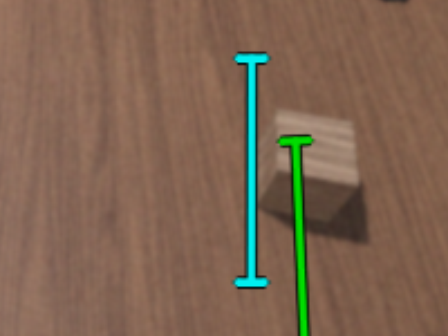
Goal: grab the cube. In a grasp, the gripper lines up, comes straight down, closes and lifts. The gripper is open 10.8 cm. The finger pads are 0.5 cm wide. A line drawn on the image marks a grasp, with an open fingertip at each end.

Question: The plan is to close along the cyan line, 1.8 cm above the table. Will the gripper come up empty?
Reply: Yes.
